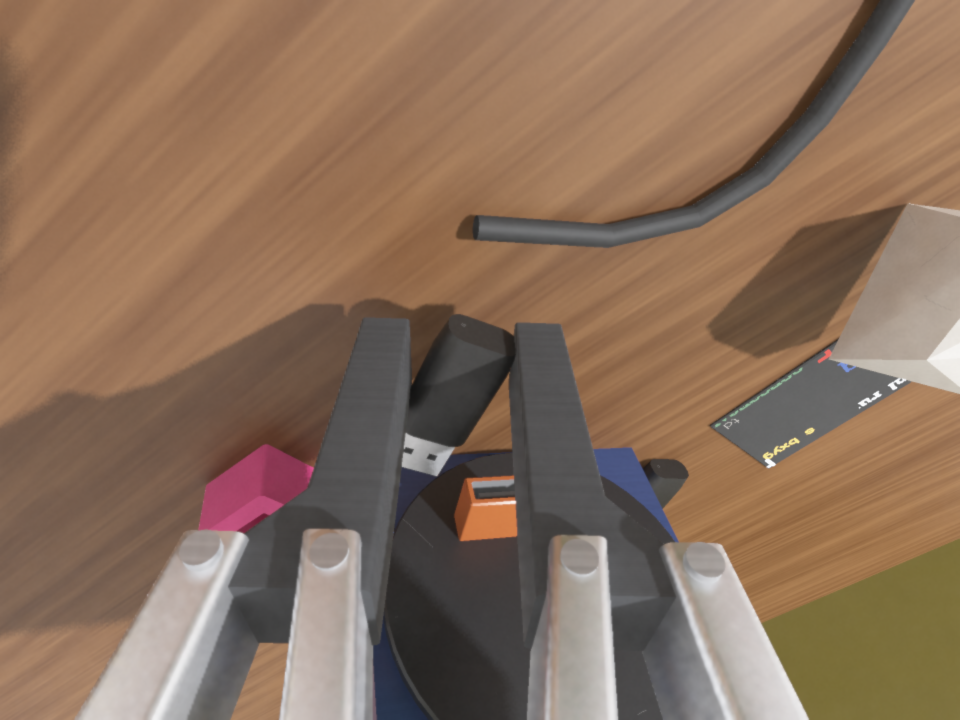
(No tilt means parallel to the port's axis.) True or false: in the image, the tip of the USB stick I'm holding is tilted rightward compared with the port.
False
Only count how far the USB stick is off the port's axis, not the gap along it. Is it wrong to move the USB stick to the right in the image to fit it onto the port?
No
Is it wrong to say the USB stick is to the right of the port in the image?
Yes
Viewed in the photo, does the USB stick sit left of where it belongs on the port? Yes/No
Yes
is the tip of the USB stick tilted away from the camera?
no
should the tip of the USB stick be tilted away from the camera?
yes
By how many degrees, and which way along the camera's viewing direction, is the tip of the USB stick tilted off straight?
4° toward the camera
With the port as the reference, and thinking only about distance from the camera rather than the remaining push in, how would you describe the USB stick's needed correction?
Further from the camera
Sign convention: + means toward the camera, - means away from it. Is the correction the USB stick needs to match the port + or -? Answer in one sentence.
The correction is -.
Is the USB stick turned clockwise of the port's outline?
Yes.
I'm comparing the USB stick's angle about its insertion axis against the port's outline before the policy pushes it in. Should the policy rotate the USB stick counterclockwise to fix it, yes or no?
Yes.
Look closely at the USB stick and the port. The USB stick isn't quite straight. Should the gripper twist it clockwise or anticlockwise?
anticlockwise
